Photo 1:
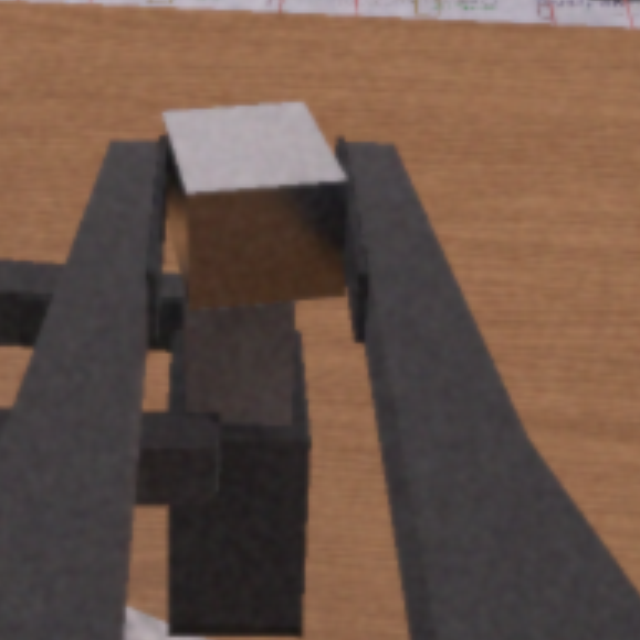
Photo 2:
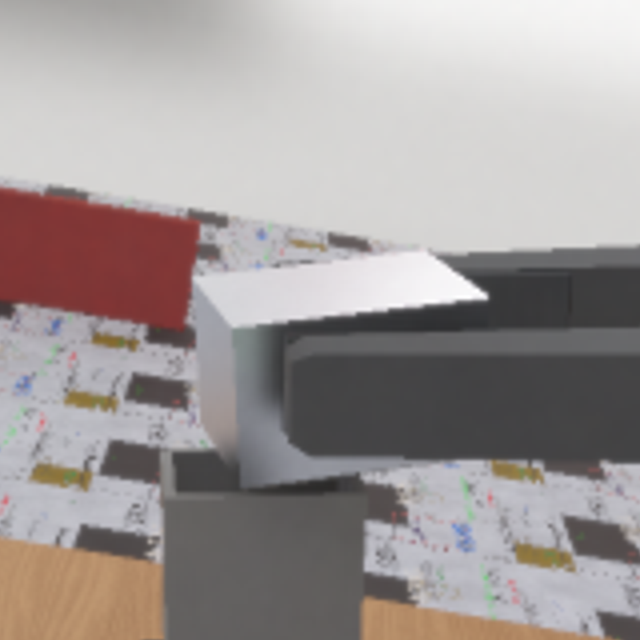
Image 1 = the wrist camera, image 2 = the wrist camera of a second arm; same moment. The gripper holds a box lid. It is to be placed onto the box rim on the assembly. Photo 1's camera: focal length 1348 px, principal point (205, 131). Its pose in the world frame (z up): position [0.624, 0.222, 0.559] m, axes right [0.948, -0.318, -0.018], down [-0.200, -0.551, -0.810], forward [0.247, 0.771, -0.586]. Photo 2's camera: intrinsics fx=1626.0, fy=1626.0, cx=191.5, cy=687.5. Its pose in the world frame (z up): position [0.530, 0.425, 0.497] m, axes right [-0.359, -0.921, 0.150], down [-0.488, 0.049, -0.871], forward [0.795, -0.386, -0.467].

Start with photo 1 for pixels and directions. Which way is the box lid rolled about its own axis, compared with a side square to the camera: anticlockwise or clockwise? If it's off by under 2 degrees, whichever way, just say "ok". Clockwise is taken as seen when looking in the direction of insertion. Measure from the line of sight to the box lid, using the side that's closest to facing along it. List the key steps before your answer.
Across its leading end, its midline runs from (177, 263) to (321, 250)
Square to the camera, that would run from (176, 256) to (323, 256)
So it's rolled about 10° anticlockwise
Answer: Anticlockwise
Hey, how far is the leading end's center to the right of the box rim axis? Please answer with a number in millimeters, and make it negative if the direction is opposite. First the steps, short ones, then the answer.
Leading end at (249, 256), box rim at (239, 240)
Gap along the axis ≈ 2.5 mm
Pushed straight on, it lands at (249, 272)
Its miss has a component of 10.7 px to the right
Scale that way ≈ 7.54 px/mm
Offset = 10.7 / 7.54 = 1.4 mm
Answer: 1.4
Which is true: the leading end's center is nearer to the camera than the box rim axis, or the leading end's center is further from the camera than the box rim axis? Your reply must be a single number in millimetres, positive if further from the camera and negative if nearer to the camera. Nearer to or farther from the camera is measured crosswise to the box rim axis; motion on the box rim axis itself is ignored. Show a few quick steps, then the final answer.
Photo 1: leading end at (249, 256), box rim at (239, 240)
Photo 2: leading end at (337, 442), box rim at (260, 470)
Let g be the gap along the axis, d the offset away from photo 1's camera, and s the offset to the right in photo 1
s ≈ 1.4 mm
In photo 1 it looks -2.1 mm out along the axis: 0.85 g + 0.52 d = -2.1
In photo 2 it looks 7.9 mm across the axis (right is positive): -1.0 d - 0.06 s = 7.9
Solving: g = 2.4 mm, d = -8.0 mm
Answer: -8.0
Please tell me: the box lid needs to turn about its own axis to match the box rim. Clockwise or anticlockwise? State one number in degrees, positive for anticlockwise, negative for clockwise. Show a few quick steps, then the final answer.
Across its leading end, its midline runs from (177, 263) to (321, 250)
Matched to the box rim, that would run from (176, 257) to (323, 255)
So it's rolled about 9° anticlockwise
Answer: -9
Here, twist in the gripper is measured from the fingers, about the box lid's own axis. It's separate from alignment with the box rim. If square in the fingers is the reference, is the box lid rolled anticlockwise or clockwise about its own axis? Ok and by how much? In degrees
Anticlockwise, 9 degrees
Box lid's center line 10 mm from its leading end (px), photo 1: (249, 187)
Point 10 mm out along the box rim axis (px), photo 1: (240, 176)
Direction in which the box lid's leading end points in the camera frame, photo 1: [0.02, 0.92, 0.40]
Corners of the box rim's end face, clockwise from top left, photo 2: (160, 449), (349, 445), (368, 494), (163, 498)
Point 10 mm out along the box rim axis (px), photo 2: (261, 375)
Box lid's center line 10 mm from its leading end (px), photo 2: (335, 347)
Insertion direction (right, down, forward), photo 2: [0.01, 0.89, 0.46]
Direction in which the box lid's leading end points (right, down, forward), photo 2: [0.06, 0.87, 0.48]
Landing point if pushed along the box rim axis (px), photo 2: (336, 465)
